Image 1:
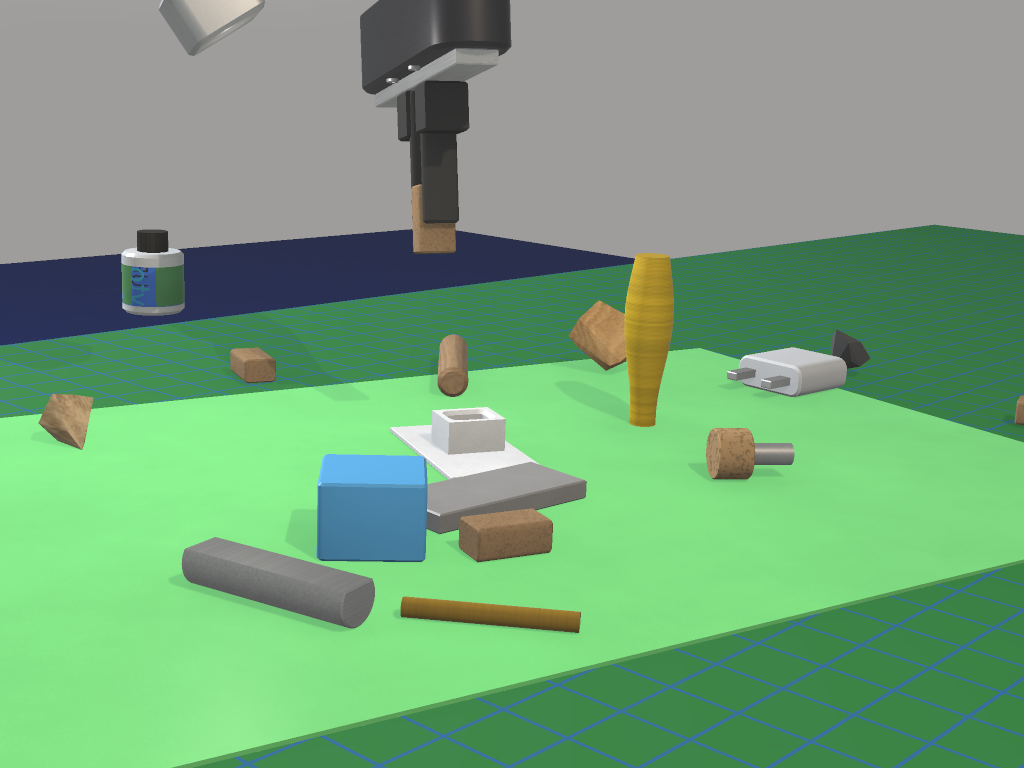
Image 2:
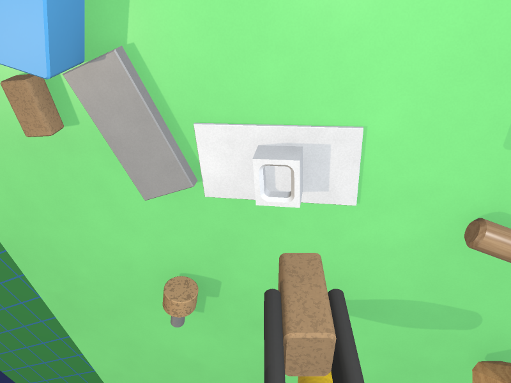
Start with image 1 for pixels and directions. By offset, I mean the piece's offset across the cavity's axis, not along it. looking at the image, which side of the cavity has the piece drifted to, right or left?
left
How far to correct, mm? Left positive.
-16.5 mm
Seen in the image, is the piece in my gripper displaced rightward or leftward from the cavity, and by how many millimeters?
Leftward, 16.5 mm
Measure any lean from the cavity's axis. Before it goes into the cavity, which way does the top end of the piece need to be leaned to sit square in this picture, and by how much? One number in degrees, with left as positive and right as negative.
-4°
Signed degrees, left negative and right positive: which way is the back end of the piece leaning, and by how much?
-4°
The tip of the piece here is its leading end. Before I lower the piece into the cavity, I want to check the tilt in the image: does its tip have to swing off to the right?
No
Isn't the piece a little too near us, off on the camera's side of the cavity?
No
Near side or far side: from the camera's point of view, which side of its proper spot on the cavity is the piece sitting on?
Far side
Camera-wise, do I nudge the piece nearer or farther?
nearer
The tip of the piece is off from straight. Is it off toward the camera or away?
toward
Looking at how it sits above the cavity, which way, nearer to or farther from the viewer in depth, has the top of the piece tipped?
Away from the viewer
